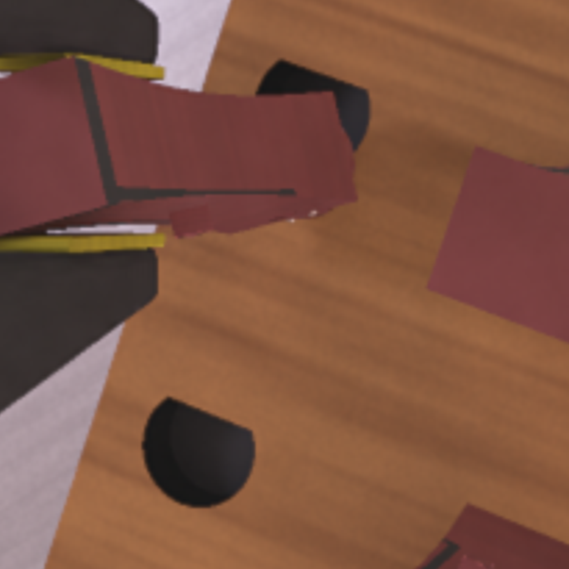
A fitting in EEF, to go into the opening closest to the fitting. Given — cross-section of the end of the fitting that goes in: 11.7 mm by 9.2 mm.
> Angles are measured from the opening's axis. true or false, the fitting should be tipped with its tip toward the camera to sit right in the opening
false
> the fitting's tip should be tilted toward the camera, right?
no
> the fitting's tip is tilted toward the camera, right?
yes
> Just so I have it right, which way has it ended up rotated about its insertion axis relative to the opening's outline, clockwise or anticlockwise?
Anticlockwise
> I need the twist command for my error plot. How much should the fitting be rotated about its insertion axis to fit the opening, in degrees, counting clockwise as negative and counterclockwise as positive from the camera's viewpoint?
-33.7°
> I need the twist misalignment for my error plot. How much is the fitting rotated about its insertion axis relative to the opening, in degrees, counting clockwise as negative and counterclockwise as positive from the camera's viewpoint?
33.7°
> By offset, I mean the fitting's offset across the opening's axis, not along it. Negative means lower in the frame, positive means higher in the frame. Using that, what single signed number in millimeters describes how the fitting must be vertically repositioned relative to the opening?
+5.9 mm
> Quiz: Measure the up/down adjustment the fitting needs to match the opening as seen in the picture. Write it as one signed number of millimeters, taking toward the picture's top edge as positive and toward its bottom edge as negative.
+5.9 mm
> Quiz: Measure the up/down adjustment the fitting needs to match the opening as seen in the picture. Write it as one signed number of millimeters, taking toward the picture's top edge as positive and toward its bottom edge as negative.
+5.9 mm
